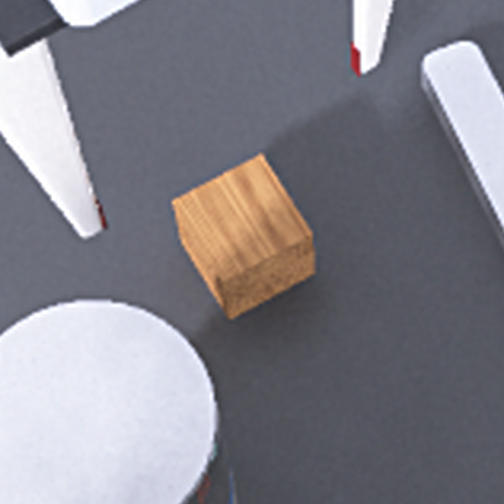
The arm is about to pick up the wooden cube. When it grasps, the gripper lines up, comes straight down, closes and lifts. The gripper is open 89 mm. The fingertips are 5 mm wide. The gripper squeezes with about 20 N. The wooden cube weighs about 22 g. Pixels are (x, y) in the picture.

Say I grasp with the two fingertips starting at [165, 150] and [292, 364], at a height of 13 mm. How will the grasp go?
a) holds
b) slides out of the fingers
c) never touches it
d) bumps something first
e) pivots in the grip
a
